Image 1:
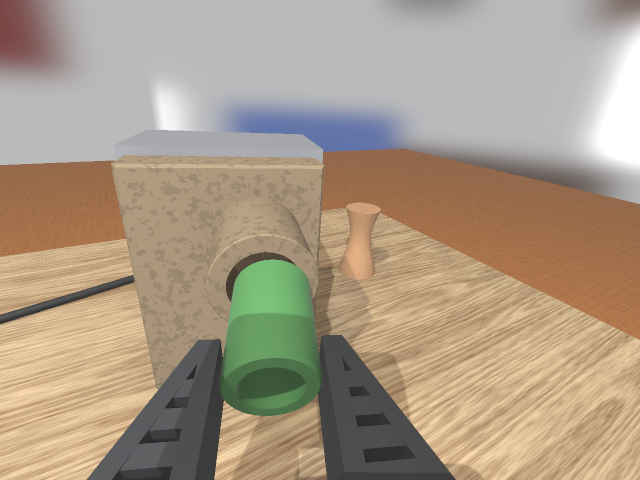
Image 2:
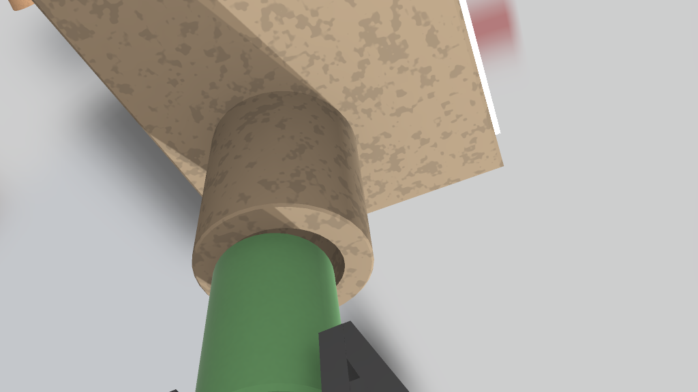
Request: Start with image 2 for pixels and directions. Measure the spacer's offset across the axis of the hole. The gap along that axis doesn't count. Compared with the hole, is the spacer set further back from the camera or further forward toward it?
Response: Further back
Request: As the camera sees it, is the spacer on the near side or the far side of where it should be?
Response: the far side
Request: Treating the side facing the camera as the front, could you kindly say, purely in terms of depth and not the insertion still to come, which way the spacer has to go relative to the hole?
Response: Toward the front
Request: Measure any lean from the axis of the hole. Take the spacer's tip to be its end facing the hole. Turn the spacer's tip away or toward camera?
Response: toward
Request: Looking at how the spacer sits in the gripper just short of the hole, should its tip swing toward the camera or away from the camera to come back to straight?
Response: Its tip should swing 10° toward the camera.
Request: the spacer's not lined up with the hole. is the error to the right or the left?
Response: to the left
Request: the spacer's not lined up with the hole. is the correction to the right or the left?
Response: to the right
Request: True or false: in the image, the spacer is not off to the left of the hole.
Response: False
